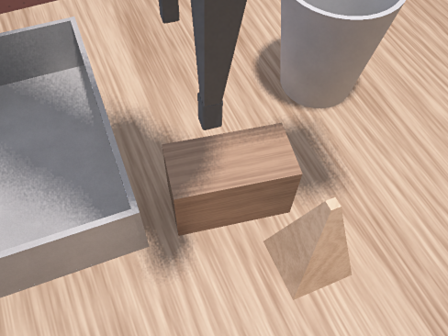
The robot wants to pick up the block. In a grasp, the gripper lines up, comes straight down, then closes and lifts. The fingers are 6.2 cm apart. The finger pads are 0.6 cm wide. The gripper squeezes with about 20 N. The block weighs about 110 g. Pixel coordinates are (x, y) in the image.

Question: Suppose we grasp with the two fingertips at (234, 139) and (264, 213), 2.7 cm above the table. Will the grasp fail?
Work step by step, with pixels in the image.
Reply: Way in: clear.
The fingers overlap it by 2.5 cm from their tips.
Width at the pads: 4.1 cm
Once gripped, the pads press on it head-on.
Weight: about 110 g
Center of mass: (229, 180), 1.4 cm horizontally from the middle of where it's gripped
The pads can hold that.
Answer: No
